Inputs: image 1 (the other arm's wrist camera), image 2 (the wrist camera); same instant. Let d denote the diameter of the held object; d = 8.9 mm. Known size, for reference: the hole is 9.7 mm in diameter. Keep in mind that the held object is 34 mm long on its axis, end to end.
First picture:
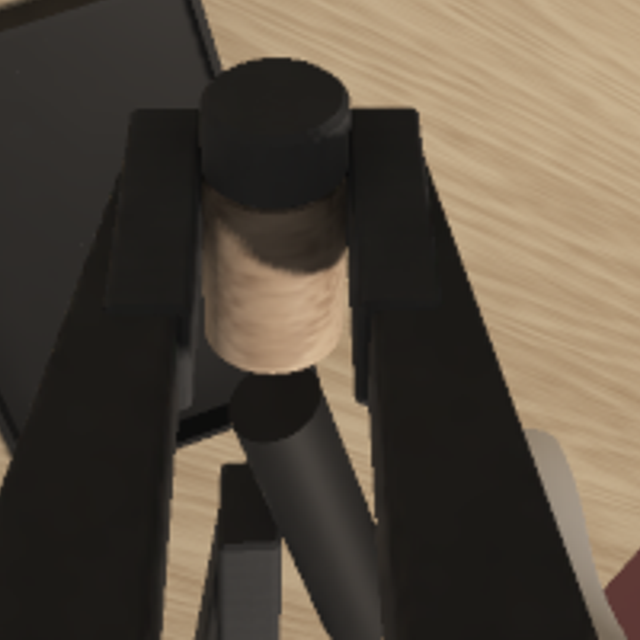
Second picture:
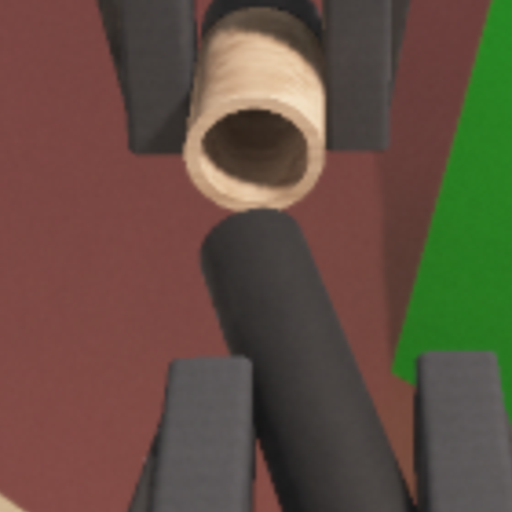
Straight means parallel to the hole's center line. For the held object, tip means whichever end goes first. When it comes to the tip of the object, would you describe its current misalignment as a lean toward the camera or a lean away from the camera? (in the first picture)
Toward
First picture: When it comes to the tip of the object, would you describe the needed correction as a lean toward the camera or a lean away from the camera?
Away
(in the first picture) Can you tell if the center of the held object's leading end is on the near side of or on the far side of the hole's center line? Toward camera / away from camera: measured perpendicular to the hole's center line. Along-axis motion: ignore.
far side
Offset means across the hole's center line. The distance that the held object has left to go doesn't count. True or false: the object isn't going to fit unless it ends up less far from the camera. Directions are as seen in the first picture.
True
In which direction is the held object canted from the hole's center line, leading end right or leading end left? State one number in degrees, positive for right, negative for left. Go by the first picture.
-15
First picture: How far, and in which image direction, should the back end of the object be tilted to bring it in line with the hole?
15° to the left
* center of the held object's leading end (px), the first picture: (274, 400)
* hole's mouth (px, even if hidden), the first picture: (274, 322)
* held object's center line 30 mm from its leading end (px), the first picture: (351, 582)
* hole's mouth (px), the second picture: (254, 155)
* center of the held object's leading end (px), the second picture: (251, 249)
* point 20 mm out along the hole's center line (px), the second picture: (245, 291)
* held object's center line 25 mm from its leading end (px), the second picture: (334, 471)
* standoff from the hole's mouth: 11.4 mm
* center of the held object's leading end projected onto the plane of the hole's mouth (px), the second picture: (256, 175)
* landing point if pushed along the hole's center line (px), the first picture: (275, 305)
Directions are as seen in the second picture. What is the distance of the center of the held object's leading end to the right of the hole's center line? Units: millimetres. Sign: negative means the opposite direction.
+0.2
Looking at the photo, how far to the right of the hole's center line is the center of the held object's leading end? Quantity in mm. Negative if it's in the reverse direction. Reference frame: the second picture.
+0.2
